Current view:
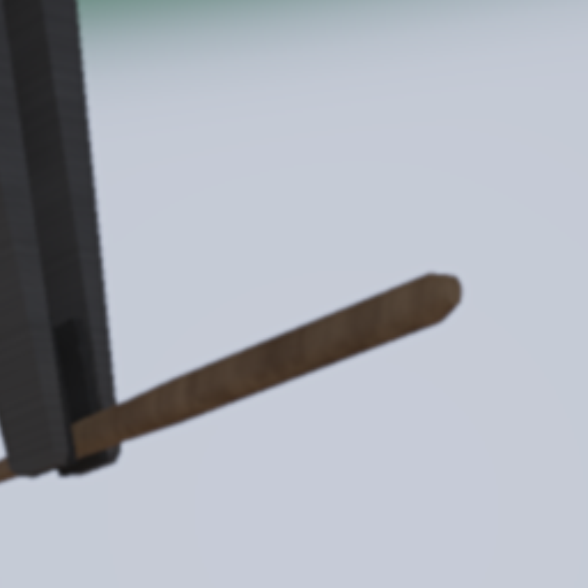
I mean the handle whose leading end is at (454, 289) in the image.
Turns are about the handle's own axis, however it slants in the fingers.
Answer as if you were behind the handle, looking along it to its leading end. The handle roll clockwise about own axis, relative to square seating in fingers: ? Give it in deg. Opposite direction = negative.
-24

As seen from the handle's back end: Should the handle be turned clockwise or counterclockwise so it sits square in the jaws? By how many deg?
Clockwise, 24°
